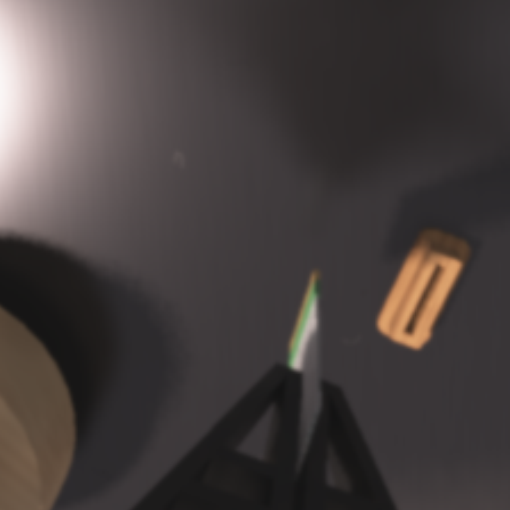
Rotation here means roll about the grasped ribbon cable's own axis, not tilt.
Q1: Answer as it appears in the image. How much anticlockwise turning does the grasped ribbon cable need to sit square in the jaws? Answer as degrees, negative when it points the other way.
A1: -6
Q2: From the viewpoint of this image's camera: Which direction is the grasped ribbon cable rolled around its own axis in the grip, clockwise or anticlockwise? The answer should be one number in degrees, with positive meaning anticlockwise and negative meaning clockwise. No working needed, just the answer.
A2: 6
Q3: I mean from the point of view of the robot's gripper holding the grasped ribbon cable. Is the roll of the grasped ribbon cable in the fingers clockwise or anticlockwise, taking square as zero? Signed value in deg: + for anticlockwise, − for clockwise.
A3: 6
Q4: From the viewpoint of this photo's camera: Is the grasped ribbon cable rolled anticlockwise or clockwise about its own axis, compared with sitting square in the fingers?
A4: Anticlockwise
